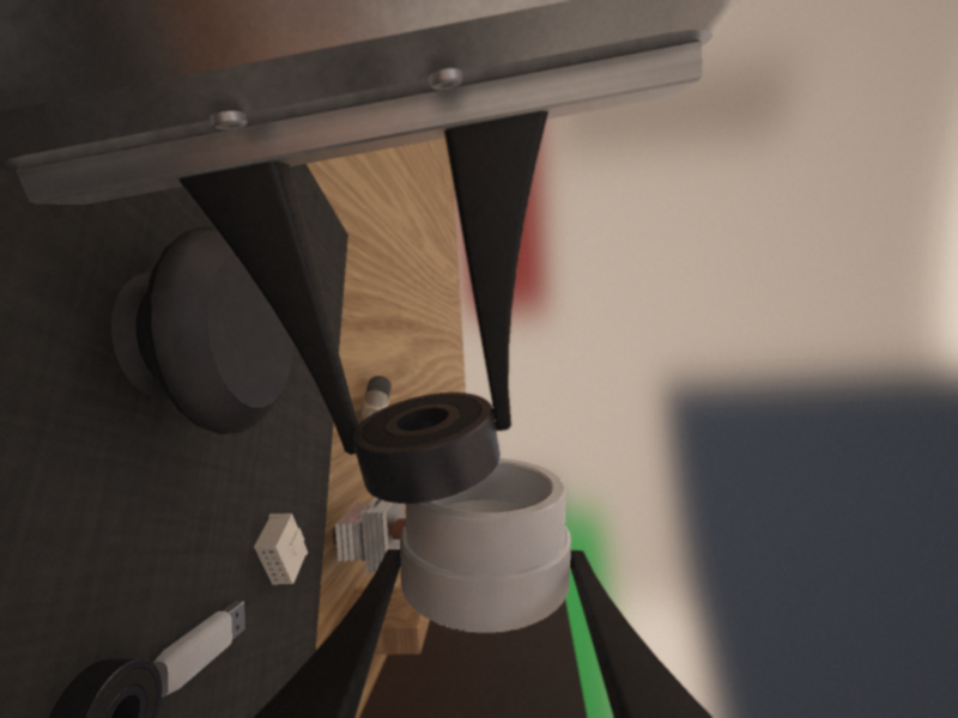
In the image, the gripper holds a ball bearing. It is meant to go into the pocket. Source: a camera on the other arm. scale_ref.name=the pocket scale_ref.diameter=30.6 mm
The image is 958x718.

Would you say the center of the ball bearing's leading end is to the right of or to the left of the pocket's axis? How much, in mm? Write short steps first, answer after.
Leading end at [432, 463], pocket at [485, 483]
Gap along the axis ≈ 7.1 mm
Pushed straight in, it lands at [433, 494]
Its miss has a component of 52.4 px to the left
Scale that way ≈ 4.42 px/mm
Offset = 52.4 / 4.42 = 11.9 mm
So: Left, 11.9 mm
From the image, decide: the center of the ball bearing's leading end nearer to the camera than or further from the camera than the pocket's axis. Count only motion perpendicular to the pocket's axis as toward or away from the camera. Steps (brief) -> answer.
Leading end at [432, 463], pocket at [485, 483]
Gap along the axis ≈ 7.1 mm
Pushed straight in, it lands at [433, 494]
Its miss has a component of 10.6 px nearer to the camera
Scale that way ≈ 1.73 px/mm
Offset = 10.6 / 1.73 = 6.1 mm
So: Nearer
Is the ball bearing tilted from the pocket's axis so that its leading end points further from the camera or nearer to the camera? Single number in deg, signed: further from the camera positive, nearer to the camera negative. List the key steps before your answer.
Leading end at [432, 463]
10 mm back along its center line: [423, 422]
If it were straight, that would be at [432, 419]
The difference has a component of 1.8 px nearer to the camera
At about 1.24 px/mm, that's 1.8 / 1.24 = 1.5 mm
Its rear end leans asin(1.5 / 10) = 9° that way, so its leading end points further from the camera
So: 9
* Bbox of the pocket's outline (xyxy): [419, 461, 551, 511]
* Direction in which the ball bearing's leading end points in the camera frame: [0.17, 0.94, 0.31]
